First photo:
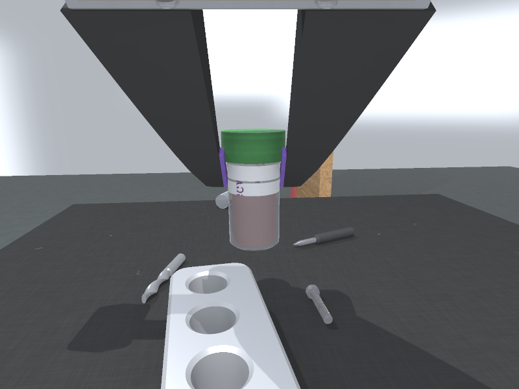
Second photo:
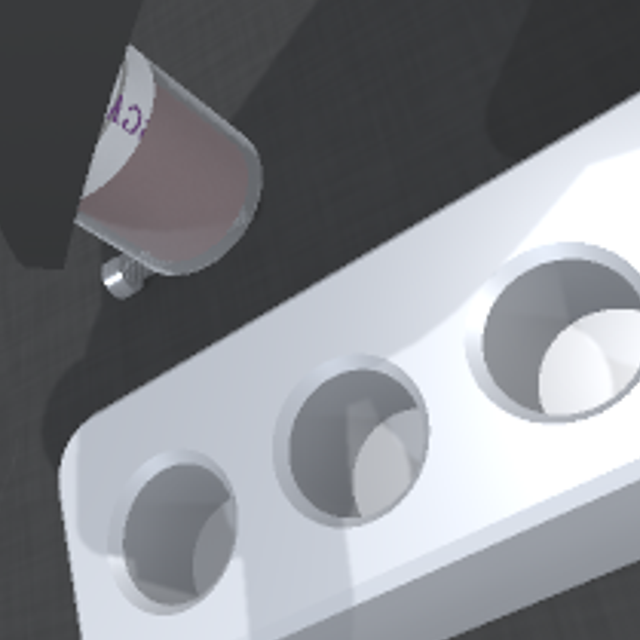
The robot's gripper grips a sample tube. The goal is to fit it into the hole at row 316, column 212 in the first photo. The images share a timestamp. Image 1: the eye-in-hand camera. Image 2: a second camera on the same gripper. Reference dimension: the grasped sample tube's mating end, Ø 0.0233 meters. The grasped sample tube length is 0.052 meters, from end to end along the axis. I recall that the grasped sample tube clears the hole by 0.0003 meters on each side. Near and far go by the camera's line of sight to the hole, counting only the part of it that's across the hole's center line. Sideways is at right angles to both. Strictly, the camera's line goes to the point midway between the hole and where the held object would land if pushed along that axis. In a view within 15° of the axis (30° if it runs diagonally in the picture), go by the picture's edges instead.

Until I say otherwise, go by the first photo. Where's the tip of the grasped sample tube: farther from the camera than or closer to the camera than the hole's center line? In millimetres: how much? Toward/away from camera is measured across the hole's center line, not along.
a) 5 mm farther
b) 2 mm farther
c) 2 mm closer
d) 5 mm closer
d
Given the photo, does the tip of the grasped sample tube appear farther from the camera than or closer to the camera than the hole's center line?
closer
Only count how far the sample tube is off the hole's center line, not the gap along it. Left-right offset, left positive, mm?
-21 mm
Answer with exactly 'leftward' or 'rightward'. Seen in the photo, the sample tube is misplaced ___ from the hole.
rightward
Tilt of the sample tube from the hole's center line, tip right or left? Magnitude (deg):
0°
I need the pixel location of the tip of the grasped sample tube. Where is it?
(254, 241)
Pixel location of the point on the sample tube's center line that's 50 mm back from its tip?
(253, 134)
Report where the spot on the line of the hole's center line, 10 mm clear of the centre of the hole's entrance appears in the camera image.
(212, 299)
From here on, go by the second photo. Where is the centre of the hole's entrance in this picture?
(347, 438)
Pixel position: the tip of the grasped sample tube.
(197, 202)
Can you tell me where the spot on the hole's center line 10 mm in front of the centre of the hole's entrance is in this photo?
(313, 419)
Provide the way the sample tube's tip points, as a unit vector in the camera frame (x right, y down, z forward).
[0.66, 0.43, 0.62]
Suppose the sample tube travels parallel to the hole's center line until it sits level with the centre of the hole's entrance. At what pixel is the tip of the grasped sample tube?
(349, 309)
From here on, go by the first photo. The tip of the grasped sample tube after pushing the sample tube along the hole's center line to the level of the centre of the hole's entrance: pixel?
(254, 320)
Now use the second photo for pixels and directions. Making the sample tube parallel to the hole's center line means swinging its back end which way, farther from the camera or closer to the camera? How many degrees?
0°
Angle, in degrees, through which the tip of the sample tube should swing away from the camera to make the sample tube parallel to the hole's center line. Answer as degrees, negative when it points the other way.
0
